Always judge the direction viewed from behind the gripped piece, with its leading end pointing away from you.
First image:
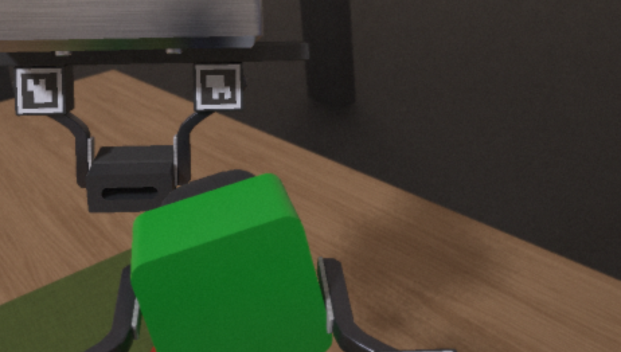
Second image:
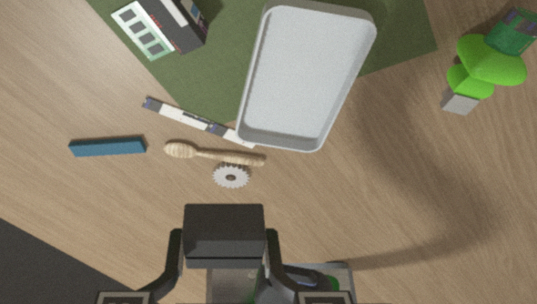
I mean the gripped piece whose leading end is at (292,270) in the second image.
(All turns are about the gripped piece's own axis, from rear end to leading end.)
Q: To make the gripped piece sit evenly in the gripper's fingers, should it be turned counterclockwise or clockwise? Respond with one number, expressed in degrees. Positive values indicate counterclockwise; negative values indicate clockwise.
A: -14
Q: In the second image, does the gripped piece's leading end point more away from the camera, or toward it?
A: Toward
